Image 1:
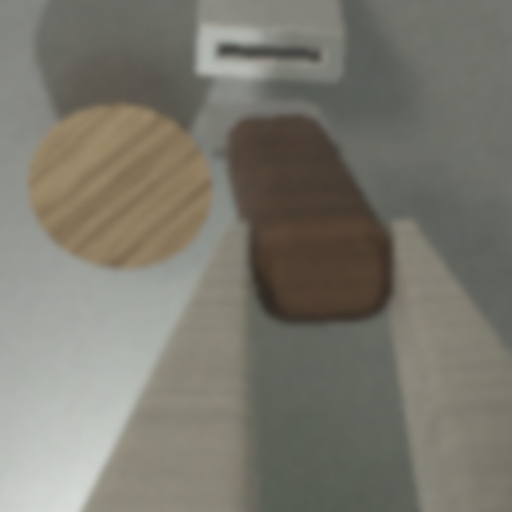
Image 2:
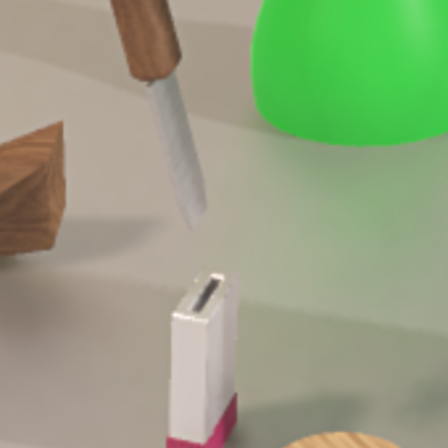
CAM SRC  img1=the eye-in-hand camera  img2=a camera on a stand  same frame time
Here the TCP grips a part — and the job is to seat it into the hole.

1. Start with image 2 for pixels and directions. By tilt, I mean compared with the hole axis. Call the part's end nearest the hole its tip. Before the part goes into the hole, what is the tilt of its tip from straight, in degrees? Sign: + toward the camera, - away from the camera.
+8°

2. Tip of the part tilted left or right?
Right

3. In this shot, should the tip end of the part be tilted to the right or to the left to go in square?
It should be tilted to the left.

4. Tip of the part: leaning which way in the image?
Right

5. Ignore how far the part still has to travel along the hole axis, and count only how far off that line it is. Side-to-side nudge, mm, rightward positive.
2.8 mm

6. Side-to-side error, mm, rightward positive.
-2.8 mm

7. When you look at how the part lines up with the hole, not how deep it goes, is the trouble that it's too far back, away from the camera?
No

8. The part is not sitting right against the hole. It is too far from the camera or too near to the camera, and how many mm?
Too near to the camera, by 2.3 mm.

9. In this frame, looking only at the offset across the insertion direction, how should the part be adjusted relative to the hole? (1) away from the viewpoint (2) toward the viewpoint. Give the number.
1

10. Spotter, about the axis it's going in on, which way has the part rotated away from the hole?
Counterclockwise
